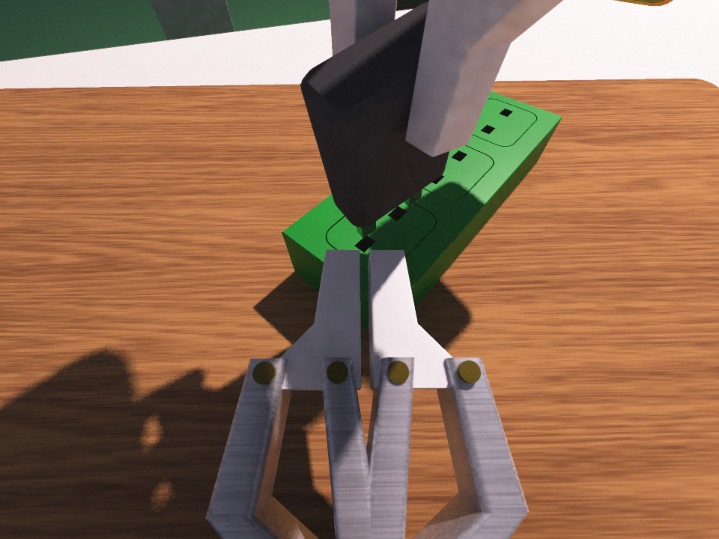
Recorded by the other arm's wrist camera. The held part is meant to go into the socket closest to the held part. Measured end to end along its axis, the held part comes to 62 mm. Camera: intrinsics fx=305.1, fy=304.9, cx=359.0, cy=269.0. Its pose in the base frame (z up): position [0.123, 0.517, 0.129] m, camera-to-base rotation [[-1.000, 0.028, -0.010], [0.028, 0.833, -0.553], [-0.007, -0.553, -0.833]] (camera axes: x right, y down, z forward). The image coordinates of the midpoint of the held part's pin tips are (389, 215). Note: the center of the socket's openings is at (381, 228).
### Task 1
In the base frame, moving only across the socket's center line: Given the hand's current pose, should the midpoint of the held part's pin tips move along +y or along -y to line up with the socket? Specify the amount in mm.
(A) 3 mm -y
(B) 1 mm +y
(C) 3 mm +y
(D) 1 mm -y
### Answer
A
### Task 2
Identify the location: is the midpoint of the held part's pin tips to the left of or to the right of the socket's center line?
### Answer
right
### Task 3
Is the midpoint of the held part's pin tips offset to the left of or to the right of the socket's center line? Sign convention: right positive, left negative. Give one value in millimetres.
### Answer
+2
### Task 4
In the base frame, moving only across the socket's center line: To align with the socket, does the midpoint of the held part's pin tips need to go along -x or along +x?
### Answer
+x
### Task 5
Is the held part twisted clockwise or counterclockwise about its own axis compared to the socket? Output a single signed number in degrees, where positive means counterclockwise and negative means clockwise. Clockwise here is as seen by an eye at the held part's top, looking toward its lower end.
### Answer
-13.6
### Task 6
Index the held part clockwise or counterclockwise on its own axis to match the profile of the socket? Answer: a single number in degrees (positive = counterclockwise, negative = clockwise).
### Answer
+13.6
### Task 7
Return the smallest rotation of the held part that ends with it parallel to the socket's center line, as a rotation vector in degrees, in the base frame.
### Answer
[12, -5, 0]
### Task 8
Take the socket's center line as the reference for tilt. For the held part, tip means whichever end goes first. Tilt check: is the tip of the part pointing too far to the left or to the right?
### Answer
right
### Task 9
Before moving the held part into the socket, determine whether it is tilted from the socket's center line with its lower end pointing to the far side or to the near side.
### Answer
far side
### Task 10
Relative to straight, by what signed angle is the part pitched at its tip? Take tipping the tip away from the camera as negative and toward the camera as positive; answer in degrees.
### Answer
-13.0°
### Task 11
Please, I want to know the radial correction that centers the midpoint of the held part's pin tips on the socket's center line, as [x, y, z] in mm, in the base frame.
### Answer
[2.1, -2.7, 0.0]
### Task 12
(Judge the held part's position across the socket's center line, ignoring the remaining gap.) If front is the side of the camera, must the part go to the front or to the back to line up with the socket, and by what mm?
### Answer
To the back, 2 mm.
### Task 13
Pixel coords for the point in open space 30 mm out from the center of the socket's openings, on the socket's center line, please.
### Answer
(386, 169)
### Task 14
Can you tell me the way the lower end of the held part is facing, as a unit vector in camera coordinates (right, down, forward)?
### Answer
[0.09, 0.36, 0.93]
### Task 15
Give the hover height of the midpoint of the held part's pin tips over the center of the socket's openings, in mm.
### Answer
11 mm
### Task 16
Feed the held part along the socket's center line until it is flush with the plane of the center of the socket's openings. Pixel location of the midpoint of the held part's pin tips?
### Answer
(387, 232)
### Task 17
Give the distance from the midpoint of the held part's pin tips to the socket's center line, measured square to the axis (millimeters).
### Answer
3 mm
